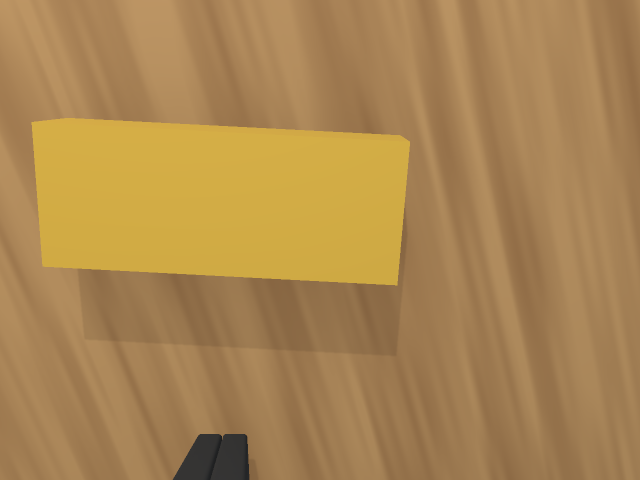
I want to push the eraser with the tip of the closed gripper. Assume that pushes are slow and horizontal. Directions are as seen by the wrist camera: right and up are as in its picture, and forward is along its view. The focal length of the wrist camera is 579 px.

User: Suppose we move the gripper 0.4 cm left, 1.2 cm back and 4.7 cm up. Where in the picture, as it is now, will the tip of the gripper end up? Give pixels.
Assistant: [191, 221]

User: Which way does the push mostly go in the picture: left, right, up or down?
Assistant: up

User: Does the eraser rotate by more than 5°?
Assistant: Yes.

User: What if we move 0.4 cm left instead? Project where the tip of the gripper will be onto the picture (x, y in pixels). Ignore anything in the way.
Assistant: [204, 468]

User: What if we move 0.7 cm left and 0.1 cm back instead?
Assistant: [189, 470]

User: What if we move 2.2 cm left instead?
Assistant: [110, 468]
